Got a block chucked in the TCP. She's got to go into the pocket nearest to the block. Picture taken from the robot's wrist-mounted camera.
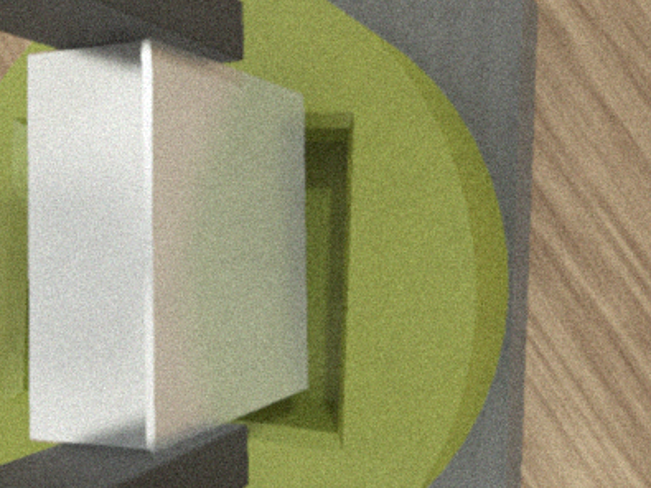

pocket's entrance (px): (276, 277)
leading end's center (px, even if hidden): (258, 241)
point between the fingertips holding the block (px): (187, 243)
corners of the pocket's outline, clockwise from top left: (225, 126), (342, 125), (331, 438), (214, 421)
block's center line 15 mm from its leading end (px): (182, 243)
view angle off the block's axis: 38°
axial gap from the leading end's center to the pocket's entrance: 2.4 mm
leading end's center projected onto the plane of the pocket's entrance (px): (268, 241)
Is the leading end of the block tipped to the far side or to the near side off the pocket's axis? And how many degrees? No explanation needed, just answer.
1° to the near side
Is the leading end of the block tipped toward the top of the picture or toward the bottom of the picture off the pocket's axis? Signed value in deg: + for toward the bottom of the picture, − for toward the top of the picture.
0
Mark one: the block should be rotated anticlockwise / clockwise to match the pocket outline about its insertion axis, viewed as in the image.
clockwise
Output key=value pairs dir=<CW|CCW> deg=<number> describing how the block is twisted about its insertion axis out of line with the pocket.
dir=CCW deg=3
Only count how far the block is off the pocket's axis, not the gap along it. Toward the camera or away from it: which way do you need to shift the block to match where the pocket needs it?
Toward
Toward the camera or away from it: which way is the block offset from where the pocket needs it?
Away
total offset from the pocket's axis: 5.9 mm
